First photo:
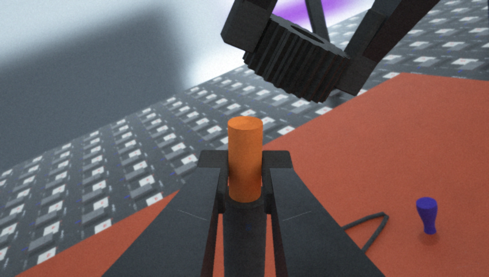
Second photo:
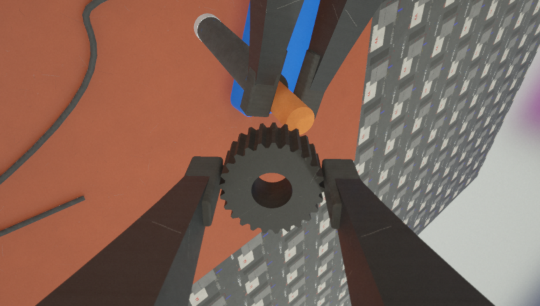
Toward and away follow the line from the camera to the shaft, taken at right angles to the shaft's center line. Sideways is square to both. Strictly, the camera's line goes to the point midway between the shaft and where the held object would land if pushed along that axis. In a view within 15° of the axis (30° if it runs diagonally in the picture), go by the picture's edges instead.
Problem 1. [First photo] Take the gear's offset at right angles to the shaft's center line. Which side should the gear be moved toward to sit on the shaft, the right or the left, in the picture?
left
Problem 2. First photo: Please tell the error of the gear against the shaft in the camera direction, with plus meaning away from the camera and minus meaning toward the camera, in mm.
+12.0 mm
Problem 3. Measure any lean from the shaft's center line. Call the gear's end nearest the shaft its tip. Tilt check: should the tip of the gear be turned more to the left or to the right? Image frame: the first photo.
right
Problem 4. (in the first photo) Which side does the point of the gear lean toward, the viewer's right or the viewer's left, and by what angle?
The viewer's left, 24.8°
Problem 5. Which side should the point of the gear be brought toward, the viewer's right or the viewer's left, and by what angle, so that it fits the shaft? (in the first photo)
The viewer's right, 24.8°
